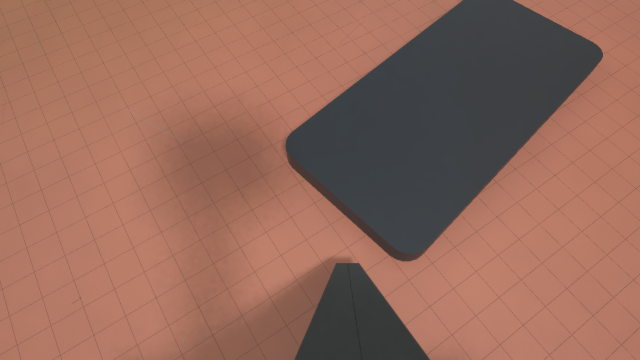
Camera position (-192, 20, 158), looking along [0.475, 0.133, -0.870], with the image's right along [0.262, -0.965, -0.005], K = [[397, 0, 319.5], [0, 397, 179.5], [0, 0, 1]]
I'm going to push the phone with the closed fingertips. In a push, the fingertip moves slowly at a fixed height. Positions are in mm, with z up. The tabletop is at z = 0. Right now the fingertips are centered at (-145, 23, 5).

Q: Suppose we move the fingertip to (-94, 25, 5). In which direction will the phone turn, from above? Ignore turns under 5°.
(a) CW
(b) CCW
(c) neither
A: a
